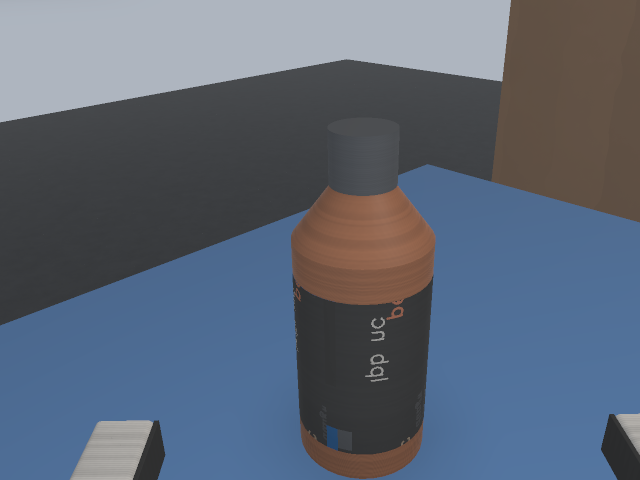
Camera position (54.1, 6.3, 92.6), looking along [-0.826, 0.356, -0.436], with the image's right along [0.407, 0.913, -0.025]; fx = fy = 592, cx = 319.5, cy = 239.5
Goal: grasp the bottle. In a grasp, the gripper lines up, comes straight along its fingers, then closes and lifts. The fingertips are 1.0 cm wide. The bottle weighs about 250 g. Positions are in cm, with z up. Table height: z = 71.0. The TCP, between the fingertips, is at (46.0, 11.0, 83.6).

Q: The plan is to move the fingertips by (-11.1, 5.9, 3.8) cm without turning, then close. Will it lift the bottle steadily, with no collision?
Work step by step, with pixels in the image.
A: Open fingertips: (251, 111) and (500, 105)
Their height above the table: 16.4 cm
Way in: clear.
Between the pads: nothing. They close 0.4 cm to the side of it.
Answer: No

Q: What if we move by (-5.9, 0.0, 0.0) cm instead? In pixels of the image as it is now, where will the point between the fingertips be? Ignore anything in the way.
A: (281, 299)

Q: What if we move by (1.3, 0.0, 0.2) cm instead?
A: (417, 471)
